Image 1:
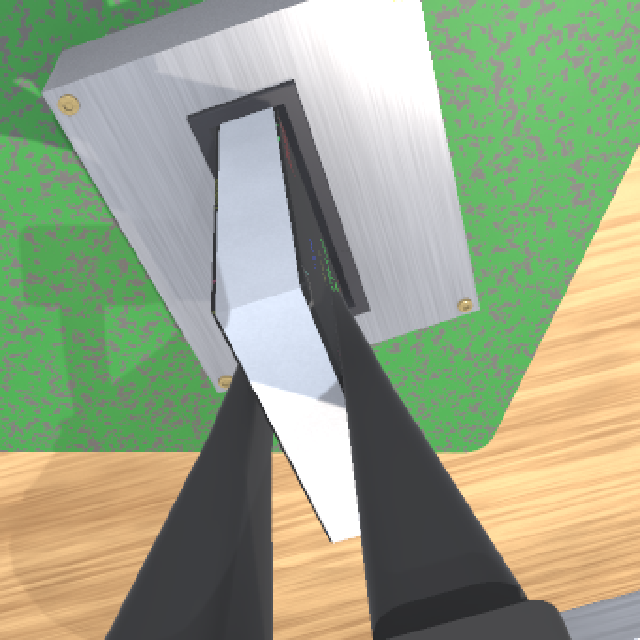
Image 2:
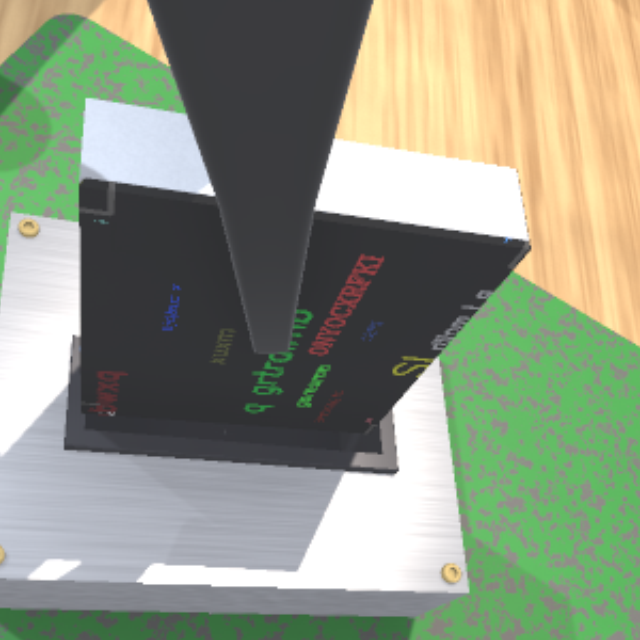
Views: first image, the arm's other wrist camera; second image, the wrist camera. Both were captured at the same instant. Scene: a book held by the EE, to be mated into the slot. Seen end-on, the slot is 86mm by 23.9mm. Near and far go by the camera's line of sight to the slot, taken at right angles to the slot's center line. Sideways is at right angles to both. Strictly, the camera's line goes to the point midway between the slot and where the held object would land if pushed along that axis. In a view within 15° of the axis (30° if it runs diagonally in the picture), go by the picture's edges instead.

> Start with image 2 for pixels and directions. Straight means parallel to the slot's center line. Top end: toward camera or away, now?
toward
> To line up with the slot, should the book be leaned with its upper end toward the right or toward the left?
Its upper end should be leaned toward the right.
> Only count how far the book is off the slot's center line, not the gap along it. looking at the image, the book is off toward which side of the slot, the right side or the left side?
the left side
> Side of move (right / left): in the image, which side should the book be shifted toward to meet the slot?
Right
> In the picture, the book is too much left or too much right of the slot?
Too much left
